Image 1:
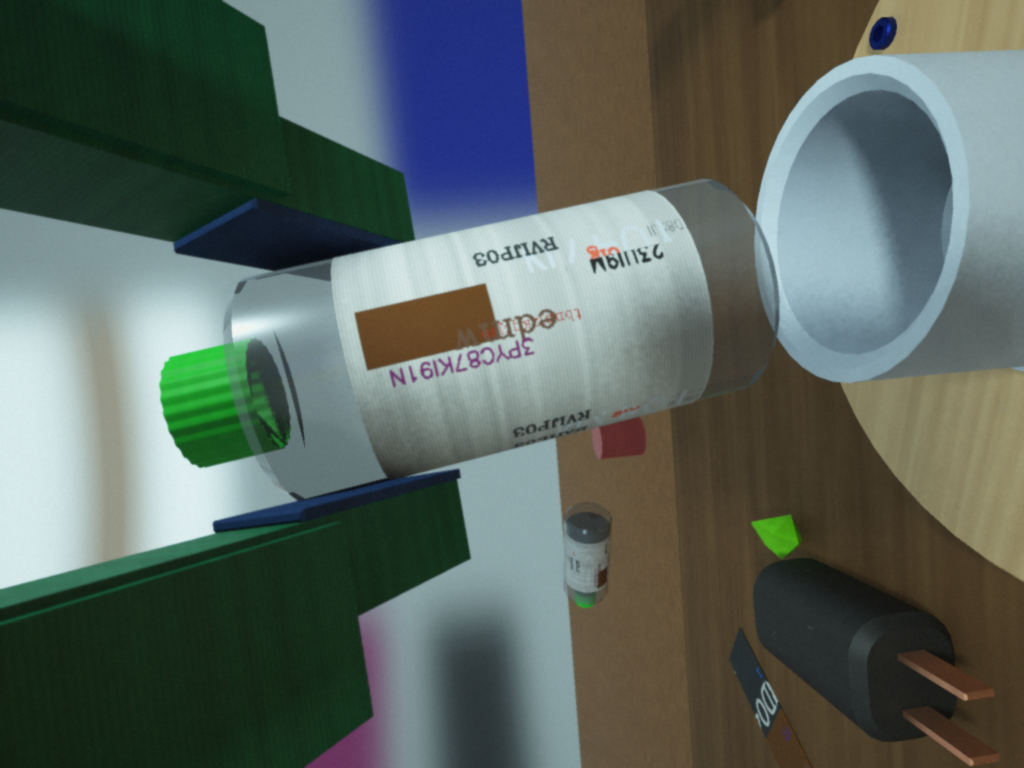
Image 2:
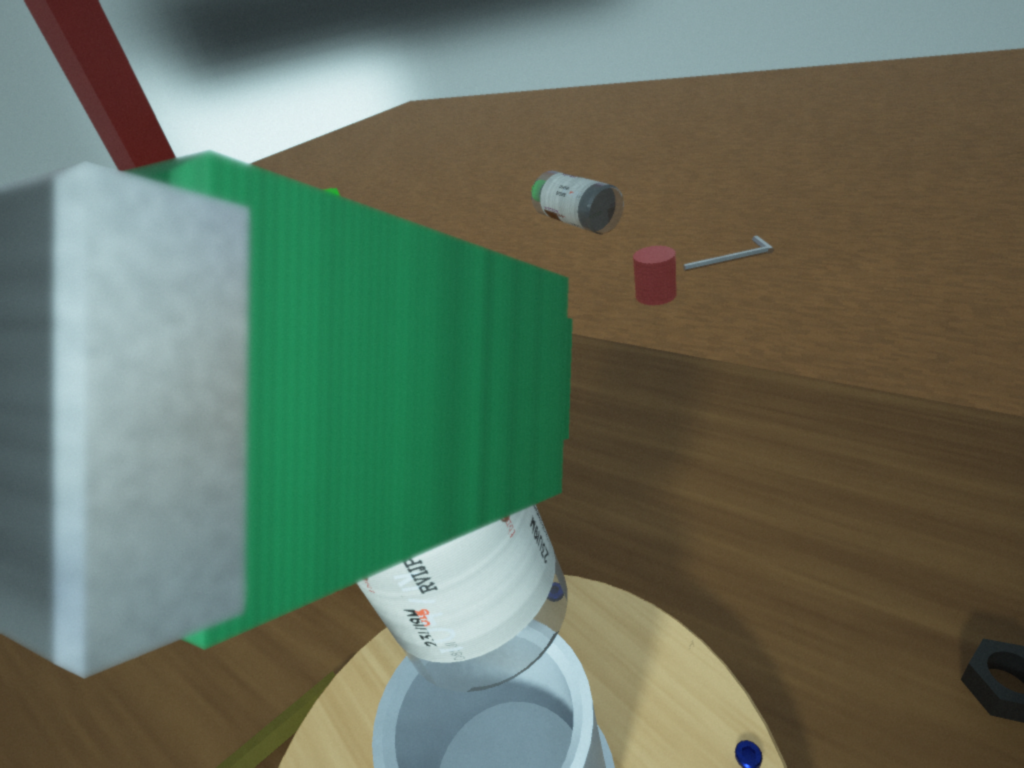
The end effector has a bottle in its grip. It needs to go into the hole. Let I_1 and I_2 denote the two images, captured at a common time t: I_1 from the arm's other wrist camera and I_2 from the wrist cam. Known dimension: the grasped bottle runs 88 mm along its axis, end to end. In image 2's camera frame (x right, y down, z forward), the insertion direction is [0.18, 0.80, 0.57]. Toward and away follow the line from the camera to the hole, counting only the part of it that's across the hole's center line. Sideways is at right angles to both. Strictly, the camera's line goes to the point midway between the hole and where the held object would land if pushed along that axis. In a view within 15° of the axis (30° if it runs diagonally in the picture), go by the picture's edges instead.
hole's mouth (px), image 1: (834, 230)
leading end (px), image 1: (723, 285)
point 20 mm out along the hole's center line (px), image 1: (703, 239)
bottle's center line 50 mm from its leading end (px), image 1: (435, 353)
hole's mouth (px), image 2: (481, 712)
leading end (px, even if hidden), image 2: (488, 613)
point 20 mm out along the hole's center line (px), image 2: (458, 659)
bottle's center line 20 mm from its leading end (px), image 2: (454, 550)
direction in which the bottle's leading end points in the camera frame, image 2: [0.31, 0.81, 0.49]
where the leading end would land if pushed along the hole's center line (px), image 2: (498, 641)
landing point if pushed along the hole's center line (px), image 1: (781, 281)
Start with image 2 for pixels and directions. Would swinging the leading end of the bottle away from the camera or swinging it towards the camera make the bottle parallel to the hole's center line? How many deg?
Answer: away, 7°
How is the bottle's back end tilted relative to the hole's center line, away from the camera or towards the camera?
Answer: away
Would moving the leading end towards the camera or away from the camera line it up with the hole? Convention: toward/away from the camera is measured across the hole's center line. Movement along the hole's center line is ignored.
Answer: towards
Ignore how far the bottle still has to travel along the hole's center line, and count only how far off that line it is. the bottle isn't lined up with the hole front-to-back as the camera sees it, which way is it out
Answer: back, away from the camera
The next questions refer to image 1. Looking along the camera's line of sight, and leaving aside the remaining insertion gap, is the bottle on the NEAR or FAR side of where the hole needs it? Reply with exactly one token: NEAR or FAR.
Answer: FAR
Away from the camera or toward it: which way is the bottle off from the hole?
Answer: away
